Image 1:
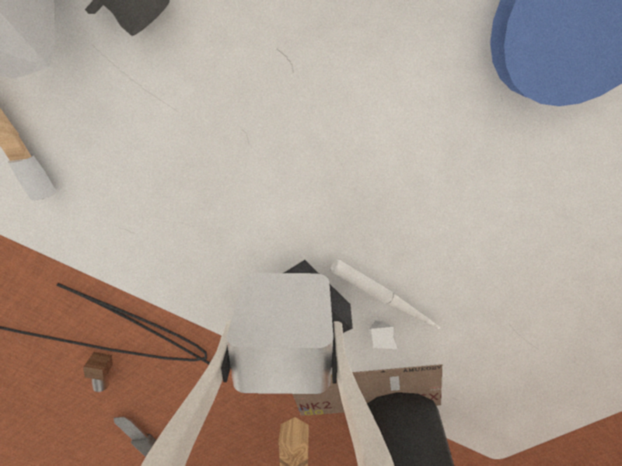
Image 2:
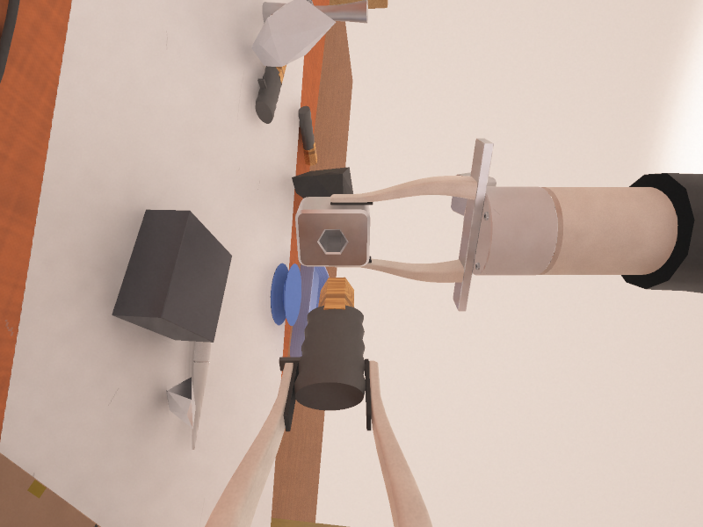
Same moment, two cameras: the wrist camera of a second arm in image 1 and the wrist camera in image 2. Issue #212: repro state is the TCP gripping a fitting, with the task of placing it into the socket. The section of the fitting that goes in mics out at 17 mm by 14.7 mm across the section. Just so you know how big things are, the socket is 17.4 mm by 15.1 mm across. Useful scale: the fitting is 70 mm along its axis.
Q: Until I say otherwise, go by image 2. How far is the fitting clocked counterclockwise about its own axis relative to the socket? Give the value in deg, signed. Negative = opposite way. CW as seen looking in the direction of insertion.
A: 1

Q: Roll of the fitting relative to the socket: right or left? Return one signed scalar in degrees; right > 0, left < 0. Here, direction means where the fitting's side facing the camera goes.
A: -1

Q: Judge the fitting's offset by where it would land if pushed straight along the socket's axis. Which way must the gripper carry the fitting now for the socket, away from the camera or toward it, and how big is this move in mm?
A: Toward the camera, 2.1 mm.

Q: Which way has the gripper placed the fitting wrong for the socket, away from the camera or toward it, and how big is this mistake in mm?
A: Away from the camera, 2.1 mm.

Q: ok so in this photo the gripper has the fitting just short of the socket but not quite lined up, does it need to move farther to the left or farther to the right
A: farther to the left

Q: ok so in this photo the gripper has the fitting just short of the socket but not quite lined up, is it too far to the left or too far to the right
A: too far to the right

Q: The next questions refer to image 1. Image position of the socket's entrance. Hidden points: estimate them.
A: [287, 350]

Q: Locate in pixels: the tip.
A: [293, 432]

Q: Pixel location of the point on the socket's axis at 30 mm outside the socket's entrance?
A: [288, 394]

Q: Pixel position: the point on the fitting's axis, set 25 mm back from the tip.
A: [294, 459]

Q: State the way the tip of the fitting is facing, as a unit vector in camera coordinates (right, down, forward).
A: [0.01, -0.88, -0.47]

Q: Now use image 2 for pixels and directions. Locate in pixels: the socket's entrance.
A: [332, 241]

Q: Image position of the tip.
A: [337, 289]

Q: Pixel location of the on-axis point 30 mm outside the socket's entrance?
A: [330, 264]

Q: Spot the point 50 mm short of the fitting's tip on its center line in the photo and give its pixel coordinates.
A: [332, 356]

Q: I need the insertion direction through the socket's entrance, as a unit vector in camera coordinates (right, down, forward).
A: [0.01, -0.46, 0.89]

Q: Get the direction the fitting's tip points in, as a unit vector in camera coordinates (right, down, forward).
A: [0.01, -0.46, 0.89]

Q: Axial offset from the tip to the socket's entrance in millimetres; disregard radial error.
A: 52.3 mm

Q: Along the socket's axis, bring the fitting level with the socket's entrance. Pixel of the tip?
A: [340, 245]

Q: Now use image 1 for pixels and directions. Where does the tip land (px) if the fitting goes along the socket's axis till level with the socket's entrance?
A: [292, 359]
